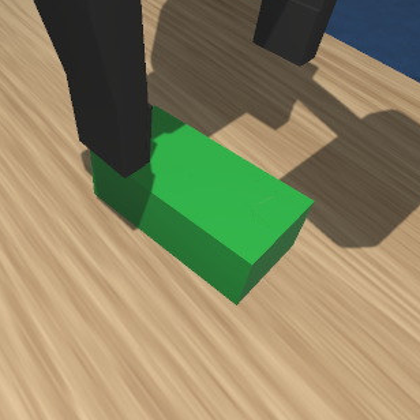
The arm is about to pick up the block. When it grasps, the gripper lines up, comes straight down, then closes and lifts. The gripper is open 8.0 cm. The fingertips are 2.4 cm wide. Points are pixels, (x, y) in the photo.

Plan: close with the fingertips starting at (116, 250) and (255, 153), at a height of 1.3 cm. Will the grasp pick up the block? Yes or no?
Yes
